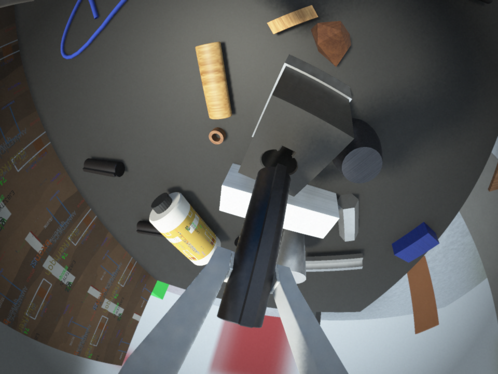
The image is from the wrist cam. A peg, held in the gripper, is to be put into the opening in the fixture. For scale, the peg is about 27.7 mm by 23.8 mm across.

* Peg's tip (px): (274, 177)
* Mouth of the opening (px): (278, 163)
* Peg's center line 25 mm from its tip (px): (267, 208)
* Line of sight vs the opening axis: 50°
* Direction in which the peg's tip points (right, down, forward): [0.23, -0.80, 0.56]
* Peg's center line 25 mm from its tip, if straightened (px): (264, 208)
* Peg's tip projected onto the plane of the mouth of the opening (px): (278, 163)

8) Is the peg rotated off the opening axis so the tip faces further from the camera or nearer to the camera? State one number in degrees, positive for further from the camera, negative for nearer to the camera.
2

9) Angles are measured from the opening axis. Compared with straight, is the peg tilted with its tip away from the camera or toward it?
It's tilted with its tip away from the camera.

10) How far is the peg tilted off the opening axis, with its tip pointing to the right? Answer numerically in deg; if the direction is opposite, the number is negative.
-3

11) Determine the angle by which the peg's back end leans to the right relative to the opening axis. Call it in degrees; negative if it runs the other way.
3
